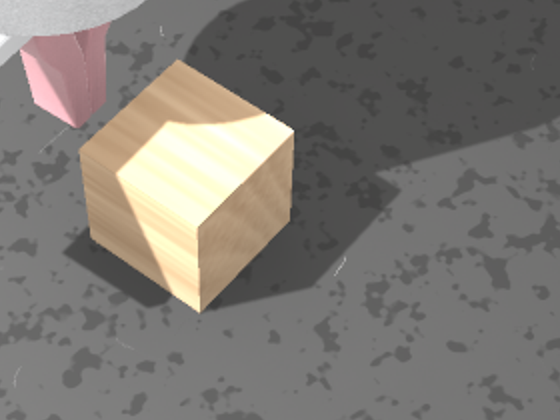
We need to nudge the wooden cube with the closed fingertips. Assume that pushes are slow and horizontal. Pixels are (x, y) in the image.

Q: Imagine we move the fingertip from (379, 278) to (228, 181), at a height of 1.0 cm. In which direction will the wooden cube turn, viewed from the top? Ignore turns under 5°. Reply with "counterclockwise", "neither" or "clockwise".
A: counterclockwise
